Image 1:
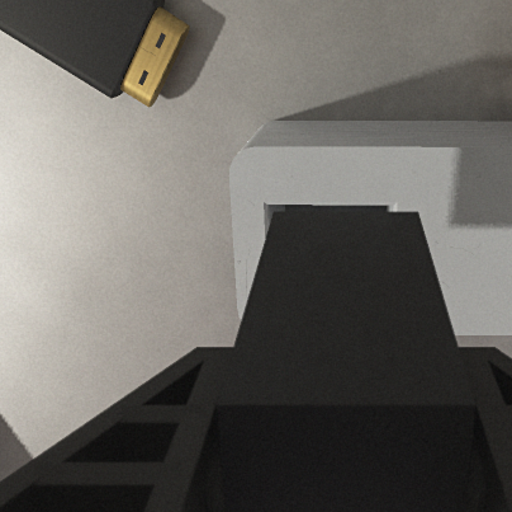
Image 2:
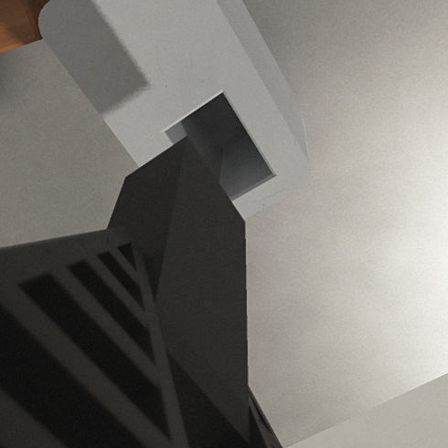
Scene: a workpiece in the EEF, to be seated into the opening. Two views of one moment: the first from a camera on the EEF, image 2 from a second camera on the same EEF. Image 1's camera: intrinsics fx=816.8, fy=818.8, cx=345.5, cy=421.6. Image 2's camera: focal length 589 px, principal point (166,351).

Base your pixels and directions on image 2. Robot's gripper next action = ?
Swing the workpiece's back end 2° away from the viewer, pivoting on its tip. Move the workpiece 6.4 mm to the right and 0.9 mm toward the viewer. Then push it straight in.

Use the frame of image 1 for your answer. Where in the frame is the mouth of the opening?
(330,250)

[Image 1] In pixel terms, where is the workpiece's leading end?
(345,260)

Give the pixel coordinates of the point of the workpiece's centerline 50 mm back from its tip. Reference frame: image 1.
(345,385)

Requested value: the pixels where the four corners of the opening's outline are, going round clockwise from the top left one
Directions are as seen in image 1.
(267,205), (393,205), (391,292), (271,291)

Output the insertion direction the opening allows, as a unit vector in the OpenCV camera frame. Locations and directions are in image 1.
[0.01, -0.45, 0.89]

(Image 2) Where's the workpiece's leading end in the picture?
(186,199)

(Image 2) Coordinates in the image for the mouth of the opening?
(219,154)

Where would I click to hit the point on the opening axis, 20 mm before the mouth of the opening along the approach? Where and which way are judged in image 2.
(214,186)

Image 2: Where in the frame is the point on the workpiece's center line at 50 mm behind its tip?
(166,324)

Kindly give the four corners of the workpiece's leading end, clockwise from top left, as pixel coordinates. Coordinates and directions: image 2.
(125,176), (187,135), (245,221), (185,255)

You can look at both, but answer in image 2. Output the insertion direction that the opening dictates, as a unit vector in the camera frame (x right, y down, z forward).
[0.12, -0.66, 0.74]

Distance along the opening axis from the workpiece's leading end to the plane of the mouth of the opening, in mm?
27.2 mm

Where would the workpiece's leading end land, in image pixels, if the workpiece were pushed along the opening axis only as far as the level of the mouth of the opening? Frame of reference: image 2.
(195,153)

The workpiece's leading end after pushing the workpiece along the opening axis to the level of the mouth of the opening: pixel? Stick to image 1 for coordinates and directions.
(347,224)
